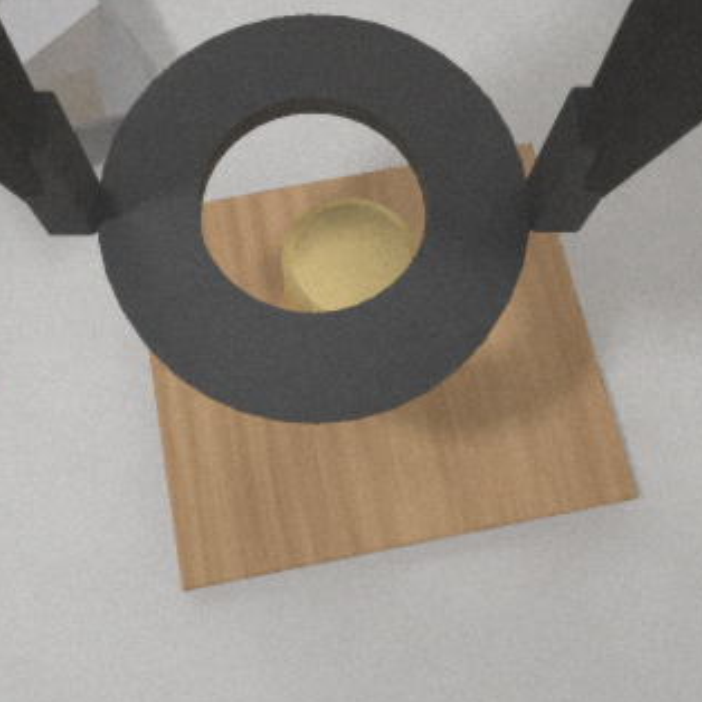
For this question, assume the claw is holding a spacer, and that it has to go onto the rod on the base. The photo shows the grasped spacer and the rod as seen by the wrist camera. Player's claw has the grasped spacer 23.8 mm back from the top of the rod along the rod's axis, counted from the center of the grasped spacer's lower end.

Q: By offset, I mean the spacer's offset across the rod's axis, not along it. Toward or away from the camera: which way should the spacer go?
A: Away from the camera

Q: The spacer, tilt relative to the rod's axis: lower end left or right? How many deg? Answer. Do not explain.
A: 0 deg

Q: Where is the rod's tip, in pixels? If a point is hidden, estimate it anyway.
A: (351, 258)

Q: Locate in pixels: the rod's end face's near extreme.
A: (348, 315)

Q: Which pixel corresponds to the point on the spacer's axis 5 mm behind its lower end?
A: (312, 202)

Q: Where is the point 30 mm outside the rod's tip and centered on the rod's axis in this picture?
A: (357, 196)

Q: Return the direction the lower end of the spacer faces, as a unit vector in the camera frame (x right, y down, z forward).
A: [0.01, 0.36, 0.93]

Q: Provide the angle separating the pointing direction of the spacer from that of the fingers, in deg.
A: 0 deg

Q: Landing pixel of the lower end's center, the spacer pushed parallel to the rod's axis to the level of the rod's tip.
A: (313, 260)
